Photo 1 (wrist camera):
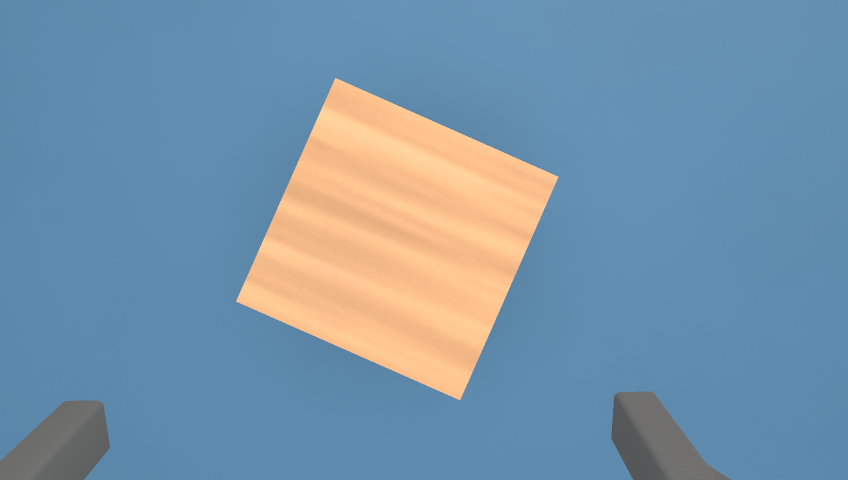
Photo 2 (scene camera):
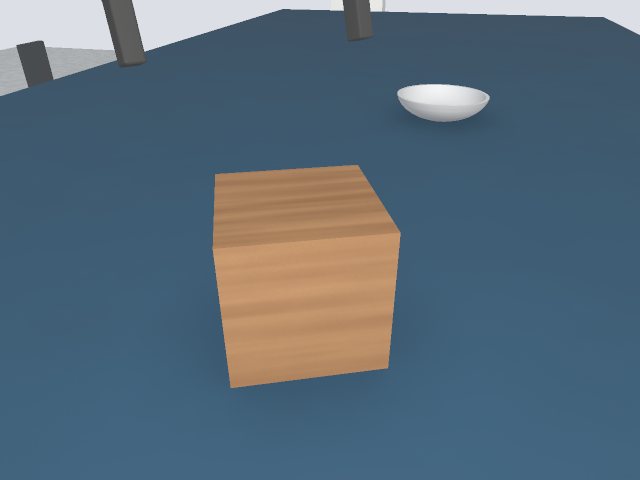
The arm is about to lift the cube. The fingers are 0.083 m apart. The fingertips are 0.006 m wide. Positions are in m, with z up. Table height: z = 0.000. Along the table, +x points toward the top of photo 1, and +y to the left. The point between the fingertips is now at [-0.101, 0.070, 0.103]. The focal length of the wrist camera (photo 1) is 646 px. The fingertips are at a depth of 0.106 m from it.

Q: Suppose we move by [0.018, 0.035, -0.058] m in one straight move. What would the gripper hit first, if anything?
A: The cube

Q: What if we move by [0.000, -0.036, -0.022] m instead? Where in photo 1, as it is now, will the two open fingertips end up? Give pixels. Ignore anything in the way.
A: [344, 393] and [761, 386]

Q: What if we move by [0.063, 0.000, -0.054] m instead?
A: [213, 112] and [546, 107]

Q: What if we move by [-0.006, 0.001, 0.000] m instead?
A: [101, 458] and [605, 450]

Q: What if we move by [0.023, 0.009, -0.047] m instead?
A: [164, 270] and [512, 265]

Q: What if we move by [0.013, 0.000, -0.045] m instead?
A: [201, 315] and [554, 310]

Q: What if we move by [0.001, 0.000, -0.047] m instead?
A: [203, 366] and [552, 361]
